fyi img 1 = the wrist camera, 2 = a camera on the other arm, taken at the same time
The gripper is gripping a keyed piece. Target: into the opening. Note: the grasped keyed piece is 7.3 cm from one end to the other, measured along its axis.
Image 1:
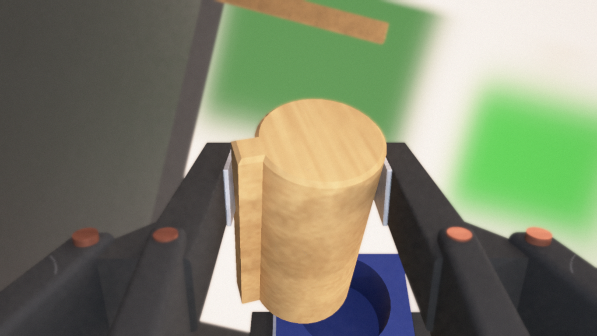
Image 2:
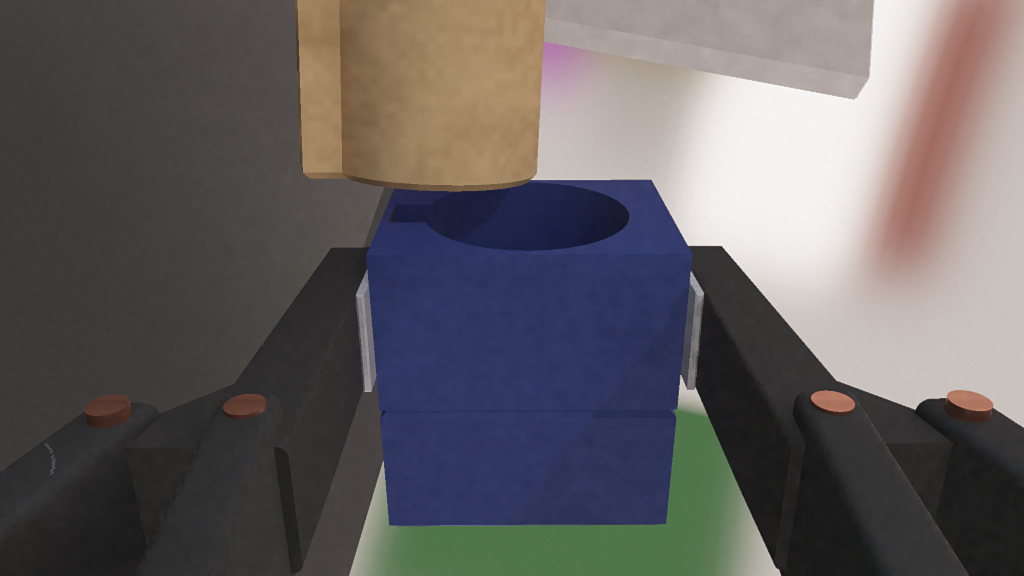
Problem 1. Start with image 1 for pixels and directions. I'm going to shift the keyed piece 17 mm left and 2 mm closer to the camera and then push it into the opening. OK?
Not yet. That move goes the wrong way. Swing the keyed piece's back end 8.3° closer to the camera, pivoting on its tip. Turn it 16.3° clockwise, as seen from its back end. Move the keyed piece 17 mm right and 2 mm closer to the camera. Then guide it straight in.

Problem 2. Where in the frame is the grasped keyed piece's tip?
(301, 280)

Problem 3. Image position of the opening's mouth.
(343, 300)

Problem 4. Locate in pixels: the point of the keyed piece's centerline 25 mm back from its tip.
(306, 241)

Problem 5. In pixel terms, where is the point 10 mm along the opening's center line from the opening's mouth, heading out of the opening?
(345, 289)

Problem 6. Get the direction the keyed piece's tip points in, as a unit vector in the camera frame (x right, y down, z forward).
[-0.07, 0.71, 0.70]

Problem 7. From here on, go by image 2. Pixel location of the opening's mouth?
(526, 212)

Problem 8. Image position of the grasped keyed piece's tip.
(437, 174)

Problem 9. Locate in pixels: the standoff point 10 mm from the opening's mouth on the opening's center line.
(526, 158)

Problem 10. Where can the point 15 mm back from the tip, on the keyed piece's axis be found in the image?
(438, 91)

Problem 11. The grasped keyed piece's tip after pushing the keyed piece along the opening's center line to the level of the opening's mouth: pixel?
(438, 202)

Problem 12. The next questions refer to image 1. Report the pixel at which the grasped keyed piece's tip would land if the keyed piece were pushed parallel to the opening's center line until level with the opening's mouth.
(300, 285)

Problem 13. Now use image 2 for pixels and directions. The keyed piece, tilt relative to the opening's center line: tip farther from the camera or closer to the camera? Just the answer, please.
closer
